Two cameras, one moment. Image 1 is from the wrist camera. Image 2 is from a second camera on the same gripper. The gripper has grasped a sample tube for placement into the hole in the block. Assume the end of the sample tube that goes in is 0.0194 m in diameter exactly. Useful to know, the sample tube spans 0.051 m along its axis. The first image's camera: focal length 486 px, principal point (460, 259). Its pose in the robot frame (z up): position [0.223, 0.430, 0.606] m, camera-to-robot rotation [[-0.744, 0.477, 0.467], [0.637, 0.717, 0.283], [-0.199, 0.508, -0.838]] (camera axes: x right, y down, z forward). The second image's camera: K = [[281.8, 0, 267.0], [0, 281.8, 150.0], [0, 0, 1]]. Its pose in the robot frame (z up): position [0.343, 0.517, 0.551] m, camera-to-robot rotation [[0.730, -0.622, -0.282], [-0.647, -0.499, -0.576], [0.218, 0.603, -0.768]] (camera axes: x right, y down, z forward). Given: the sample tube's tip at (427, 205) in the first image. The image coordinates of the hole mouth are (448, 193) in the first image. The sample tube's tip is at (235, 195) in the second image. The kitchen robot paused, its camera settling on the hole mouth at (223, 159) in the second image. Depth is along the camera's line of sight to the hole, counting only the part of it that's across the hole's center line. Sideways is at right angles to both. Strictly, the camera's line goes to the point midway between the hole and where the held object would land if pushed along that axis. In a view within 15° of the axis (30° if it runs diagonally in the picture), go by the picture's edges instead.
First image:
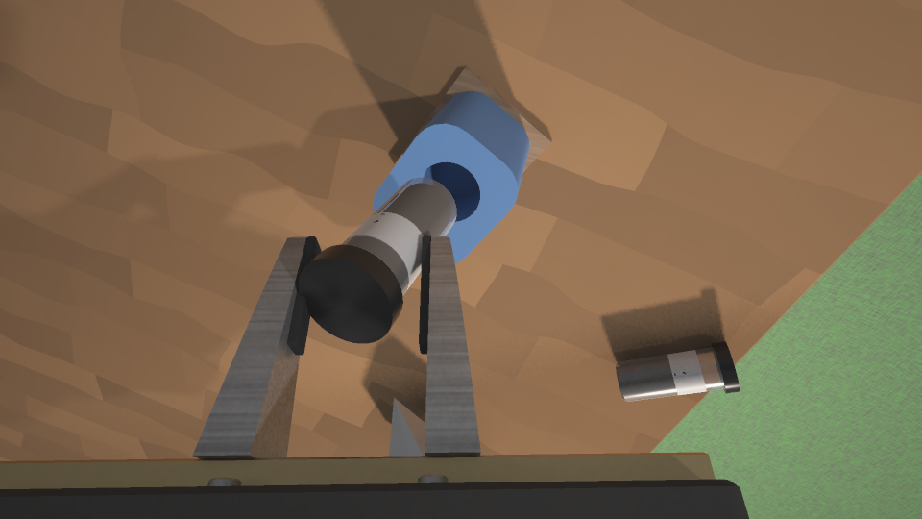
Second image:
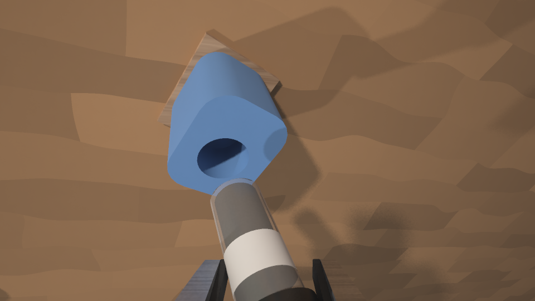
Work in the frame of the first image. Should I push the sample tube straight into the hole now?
Not yet. Swing the sample tube's back end 5.1° right and 4.2° towards the camera, pivoting on its leading end. Move the sample tube 3.6 mm right and 2.0 mm away from the camera. Then slide it straight in.
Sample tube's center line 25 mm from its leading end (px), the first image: (393, 245)
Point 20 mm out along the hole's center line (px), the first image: (434, 218)
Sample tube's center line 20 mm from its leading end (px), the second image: (249, 237)
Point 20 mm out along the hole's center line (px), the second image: (228, 193)
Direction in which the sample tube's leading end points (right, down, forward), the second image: [-0.33, -0.57, 0.76]
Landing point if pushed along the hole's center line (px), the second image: (229, 164)
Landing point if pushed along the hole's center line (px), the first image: (442, 182)

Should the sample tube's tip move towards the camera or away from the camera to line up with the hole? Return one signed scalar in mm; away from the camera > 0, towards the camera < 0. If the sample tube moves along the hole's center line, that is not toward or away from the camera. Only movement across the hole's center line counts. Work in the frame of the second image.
-3.5

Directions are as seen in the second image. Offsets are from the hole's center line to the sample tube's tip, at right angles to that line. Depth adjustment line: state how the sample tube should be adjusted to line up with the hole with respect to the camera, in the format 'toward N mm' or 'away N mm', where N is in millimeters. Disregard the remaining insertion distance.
toward 3.5 mm

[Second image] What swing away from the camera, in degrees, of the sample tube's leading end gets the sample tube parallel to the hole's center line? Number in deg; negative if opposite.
-1.1
